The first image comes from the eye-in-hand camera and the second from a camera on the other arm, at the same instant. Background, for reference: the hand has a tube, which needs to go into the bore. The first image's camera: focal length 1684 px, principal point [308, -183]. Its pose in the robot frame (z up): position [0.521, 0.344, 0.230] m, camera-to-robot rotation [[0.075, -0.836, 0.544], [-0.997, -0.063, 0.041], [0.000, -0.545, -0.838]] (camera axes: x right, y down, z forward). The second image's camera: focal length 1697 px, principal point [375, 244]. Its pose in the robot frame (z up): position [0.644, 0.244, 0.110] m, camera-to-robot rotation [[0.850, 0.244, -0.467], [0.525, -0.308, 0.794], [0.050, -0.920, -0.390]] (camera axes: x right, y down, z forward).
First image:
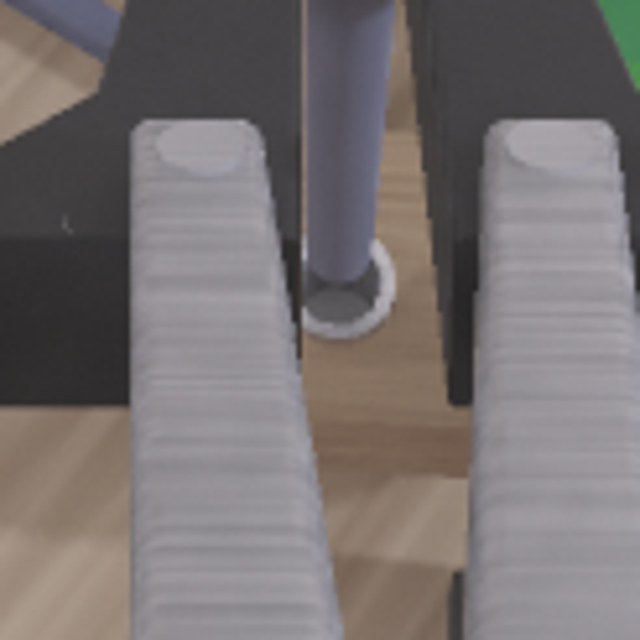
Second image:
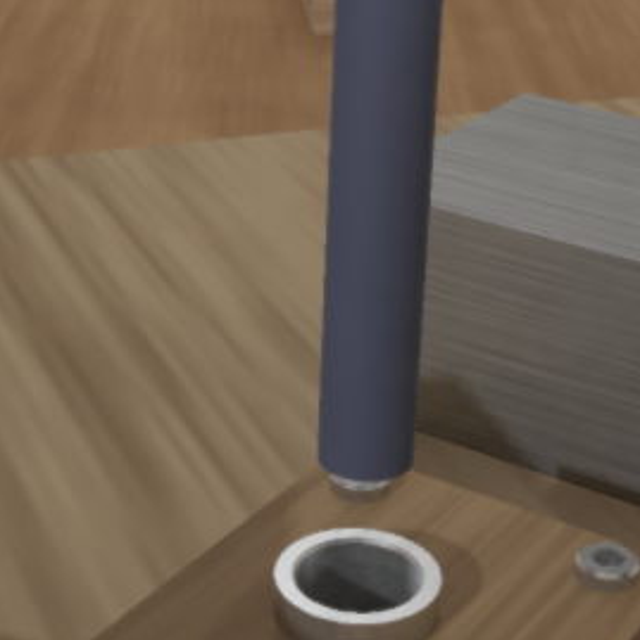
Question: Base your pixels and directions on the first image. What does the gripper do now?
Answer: It's lined up and straight, so guide it straight in.
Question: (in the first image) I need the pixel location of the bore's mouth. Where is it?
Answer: [338, 280]
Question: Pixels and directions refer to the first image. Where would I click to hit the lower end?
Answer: [338, 249]
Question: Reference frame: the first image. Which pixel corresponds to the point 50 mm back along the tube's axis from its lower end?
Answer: [346, 67]
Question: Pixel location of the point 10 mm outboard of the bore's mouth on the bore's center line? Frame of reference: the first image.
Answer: [339, 253]
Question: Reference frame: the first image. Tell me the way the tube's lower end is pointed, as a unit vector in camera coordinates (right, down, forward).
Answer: [0.00, 0.54, 0.84]
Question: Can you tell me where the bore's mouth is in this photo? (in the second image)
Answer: [358, 574]
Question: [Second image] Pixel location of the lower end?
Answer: [365, 457]
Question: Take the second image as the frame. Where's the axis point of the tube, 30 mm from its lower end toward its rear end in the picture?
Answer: [384, 98]
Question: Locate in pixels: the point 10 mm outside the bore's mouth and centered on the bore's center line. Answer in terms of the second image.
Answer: [363, 468]
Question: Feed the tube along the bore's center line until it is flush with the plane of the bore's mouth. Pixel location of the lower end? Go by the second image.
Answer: [359, 573]
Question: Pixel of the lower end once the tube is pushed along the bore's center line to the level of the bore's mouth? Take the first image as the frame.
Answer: [337, 280]
